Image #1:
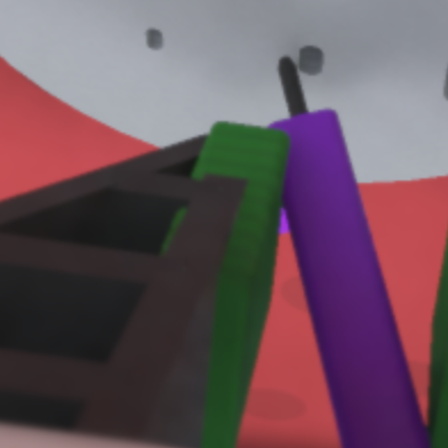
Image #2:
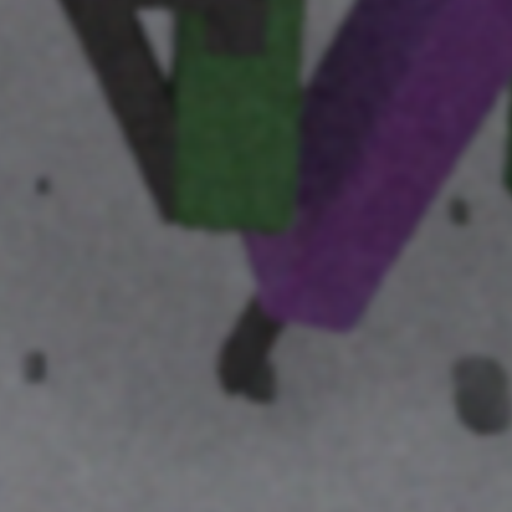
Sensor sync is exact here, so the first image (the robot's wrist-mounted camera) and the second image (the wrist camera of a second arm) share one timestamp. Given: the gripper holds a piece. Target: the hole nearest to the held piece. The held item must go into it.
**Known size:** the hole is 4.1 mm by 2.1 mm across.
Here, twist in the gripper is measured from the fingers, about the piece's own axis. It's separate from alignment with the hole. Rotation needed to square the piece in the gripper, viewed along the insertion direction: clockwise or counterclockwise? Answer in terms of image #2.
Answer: Clockwise
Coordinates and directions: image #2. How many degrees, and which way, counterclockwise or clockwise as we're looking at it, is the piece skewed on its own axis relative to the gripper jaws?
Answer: 11.4 degrees counterclockwise
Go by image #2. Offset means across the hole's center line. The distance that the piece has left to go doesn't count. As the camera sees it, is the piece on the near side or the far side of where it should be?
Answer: the near side
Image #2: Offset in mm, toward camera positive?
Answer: 0.9 mm
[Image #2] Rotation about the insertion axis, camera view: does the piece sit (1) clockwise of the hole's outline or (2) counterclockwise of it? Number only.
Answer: 2
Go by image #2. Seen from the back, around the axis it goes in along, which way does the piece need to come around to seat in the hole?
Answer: Clockwise
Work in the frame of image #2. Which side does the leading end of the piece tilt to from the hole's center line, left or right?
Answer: Left
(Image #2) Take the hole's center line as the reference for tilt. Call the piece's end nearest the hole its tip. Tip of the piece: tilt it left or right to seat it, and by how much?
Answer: Right by 18.7°
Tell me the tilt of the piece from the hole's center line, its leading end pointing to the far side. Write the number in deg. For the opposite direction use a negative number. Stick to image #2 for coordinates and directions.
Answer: -5.3
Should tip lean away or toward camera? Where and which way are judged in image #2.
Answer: away
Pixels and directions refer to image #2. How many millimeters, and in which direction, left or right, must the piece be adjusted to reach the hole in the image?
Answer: 2.0 mm, right
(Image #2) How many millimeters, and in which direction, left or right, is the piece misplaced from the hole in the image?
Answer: 2.0 mm, left
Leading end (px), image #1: (286, 64)
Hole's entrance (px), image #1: (310, 60)
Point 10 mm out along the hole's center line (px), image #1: (295, 154)
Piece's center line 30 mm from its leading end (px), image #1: (363, 362)
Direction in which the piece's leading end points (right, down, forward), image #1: [-0.25, -0.78, 0.57]
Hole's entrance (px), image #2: (260, 380)
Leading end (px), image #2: (226, 381)
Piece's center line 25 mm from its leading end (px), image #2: (413, 68)
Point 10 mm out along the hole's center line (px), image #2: (277, 257)
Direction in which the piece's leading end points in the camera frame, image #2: [-0.33, 0.62, 0.71]
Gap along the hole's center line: 0.3 mm
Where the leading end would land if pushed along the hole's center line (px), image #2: (225, 385)
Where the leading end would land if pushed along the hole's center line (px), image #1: (286, 61)
